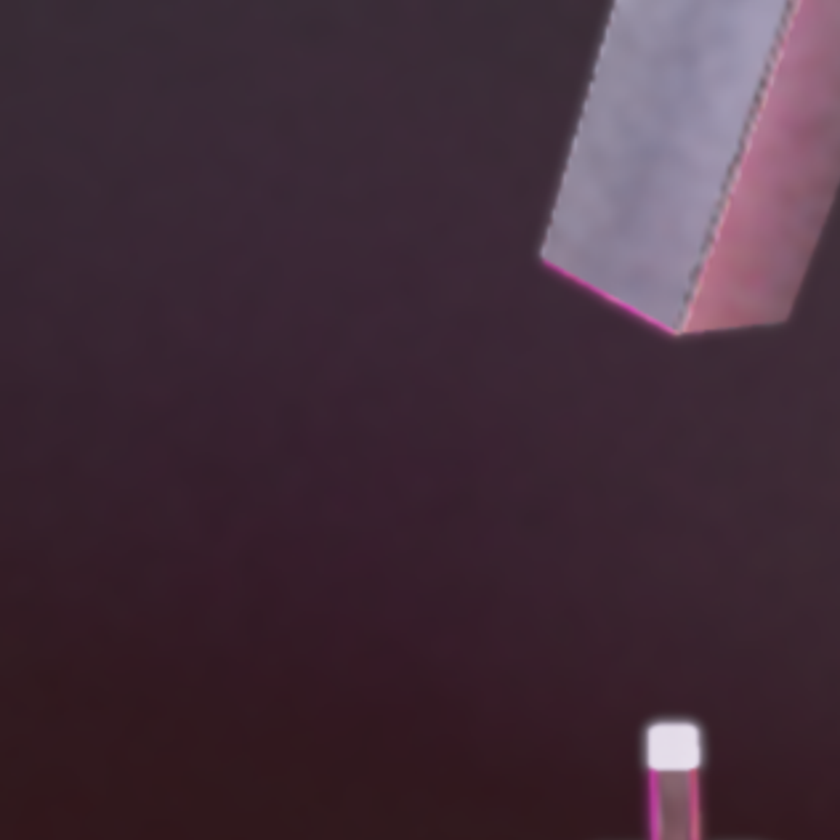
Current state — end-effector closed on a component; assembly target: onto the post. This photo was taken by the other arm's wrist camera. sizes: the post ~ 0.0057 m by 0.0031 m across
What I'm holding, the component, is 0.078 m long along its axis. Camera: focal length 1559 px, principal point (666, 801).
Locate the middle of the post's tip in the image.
(673, 746)
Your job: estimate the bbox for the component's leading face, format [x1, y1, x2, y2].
[533, 255, 789, 338]
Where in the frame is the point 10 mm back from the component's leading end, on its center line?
(733, 97)
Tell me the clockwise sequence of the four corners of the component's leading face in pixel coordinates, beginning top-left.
(533, 259), (656, 255), (789, 325), (677, 338)
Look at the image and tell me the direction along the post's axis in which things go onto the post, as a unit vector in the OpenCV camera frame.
[0.02, 0.85, 0.53]
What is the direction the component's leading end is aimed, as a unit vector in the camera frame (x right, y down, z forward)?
[-0.33, 0.80, 0.51]
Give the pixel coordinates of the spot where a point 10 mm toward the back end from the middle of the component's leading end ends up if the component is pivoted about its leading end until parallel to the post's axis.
(662, 84)
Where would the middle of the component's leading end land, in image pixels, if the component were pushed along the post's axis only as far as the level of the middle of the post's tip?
(676, 761)
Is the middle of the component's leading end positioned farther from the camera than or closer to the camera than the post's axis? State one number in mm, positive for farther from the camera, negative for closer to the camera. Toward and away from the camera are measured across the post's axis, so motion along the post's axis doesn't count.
-2
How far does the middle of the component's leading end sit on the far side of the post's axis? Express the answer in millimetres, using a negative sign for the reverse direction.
-2
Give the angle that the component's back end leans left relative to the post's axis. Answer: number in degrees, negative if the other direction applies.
-20.3
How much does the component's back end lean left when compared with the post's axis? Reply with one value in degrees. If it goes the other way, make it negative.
-20.3
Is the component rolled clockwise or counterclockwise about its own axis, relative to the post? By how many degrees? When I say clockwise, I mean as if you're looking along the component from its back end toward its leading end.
33.8 degrees clockwise
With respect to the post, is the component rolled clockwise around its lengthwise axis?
yes
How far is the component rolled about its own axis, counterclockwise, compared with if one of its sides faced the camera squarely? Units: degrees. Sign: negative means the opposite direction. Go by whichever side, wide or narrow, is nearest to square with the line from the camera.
-28.6
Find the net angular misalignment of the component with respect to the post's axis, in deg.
20.4
